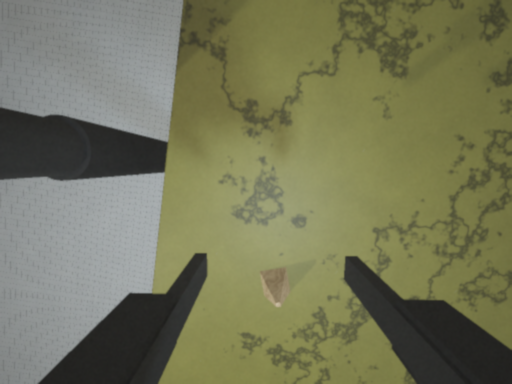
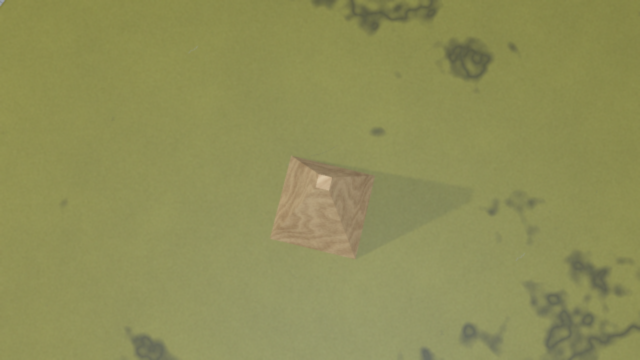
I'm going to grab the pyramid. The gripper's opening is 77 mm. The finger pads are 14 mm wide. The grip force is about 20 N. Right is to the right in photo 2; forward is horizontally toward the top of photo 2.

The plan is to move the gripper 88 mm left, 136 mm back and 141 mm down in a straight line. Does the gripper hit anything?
No
